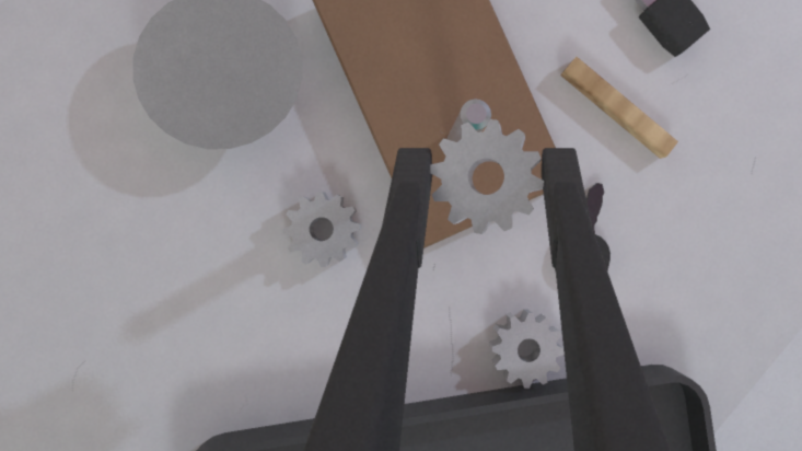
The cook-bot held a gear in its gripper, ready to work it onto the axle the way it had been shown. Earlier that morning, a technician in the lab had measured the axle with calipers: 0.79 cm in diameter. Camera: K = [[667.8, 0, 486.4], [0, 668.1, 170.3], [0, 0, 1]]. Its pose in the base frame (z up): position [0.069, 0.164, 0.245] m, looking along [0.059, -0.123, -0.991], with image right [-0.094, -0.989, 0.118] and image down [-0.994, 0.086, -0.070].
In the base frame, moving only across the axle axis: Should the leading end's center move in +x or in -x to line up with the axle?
+x
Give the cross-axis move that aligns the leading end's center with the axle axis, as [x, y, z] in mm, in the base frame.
[17.1, 0.6, 0.0]
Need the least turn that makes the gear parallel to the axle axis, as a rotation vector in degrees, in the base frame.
[11, 0, 0]
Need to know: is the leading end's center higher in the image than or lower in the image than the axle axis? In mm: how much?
lower, 17.0 mm
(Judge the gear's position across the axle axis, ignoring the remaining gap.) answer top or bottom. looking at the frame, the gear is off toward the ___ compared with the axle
bottom
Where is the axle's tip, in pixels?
[476, 113]
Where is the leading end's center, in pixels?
[489, 178]
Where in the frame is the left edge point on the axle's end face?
[466, 113]
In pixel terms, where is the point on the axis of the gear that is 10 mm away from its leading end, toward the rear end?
[486, 176]
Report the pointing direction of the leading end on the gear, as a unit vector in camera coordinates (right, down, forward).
[0.08, 0.05, 1.00]
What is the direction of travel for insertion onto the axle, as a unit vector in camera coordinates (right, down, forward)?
[-0.12, 0.07, 0.99]
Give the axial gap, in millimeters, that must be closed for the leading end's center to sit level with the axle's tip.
Hard to tell when looking along the axis: about 0 to 11 mm. A look from the side would settle it.
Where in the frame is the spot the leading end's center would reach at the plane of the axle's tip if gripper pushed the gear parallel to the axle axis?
[485, 180]
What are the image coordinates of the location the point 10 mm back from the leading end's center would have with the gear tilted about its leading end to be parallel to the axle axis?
[494, 175]
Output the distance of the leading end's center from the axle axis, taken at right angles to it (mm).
17.1 mm
